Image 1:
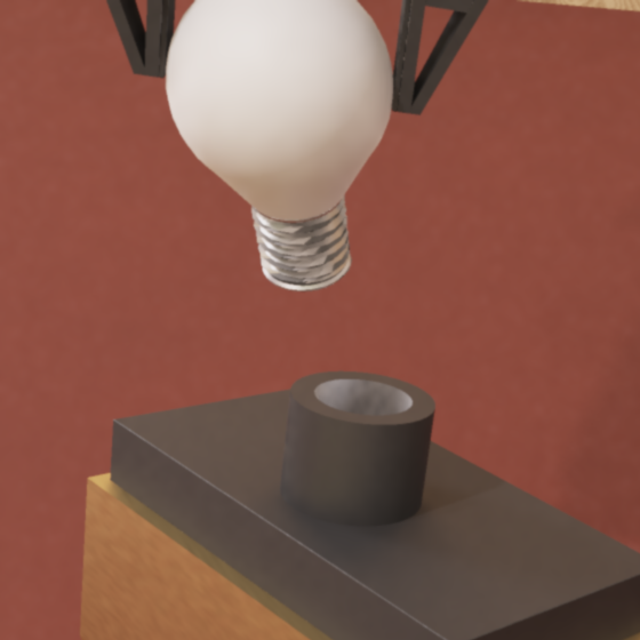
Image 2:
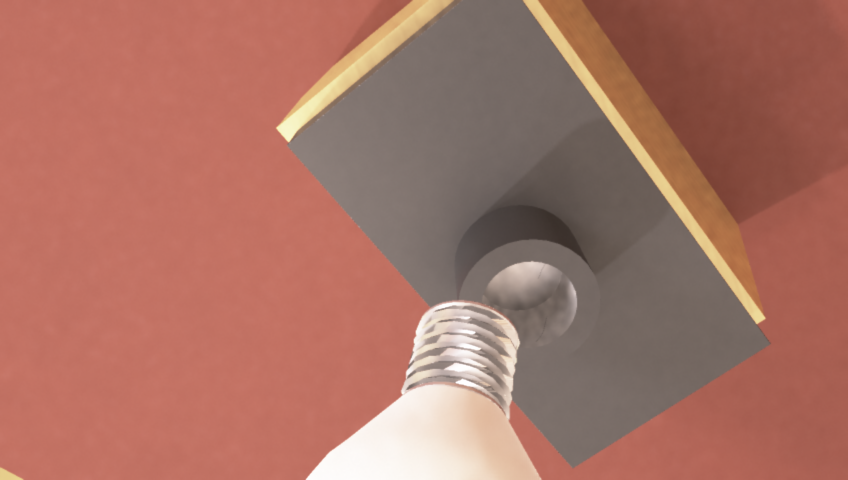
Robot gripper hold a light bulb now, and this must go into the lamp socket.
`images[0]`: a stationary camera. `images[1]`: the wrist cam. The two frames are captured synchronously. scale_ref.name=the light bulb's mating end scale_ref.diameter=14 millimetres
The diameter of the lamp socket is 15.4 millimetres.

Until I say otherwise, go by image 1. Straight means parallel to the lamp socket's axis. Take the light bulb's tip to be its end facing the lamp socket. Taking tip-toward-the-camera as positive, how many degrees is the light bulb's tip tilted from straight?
-24.0 degrees
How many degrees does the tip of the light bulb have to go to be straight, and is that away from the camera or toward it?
24.0°, toward the camera
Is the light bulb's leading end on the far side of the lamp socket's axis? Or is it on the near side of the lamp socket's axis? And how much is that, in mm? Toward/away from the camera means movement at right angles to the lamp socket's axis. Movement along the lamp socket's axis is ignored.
far side, 4.8 mm
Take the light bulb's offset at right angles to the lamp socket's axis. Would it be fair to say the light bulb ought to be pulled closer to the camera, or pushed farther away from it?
pulled
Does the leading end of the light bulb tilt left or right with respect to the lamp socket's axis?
right
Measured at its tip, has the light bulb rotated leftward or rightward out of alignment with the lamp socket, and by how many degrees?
Rightward, 10.2°
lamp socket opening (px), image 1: [363, 396]
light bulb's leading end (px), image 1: [307, 265]
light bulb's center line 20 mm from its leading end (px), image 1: [291, 156]
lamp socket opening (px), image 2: [529, 305]
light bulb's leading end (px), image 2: [468, 331]
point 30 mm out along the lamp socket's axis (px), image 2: [560, 411]
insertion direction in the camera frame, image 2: [0.00, -0.36, 0.93]
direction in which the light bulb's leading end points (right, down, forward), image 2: [0.19, -0.69, 0.70]
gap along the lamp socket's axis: 18.7 mm
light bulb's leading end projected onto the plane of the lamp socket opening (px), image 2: [462, 276]
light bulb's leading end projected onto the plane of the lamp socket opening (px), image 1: [295, 378]
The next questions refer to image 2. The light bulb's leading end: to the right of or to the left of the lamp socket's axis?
left
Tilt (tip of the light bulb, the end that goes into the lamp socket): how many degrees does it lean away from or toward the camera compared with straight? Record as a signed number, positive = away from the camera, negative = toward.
-20.9°
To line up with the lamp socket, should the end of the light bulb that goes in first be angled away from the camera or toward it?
away
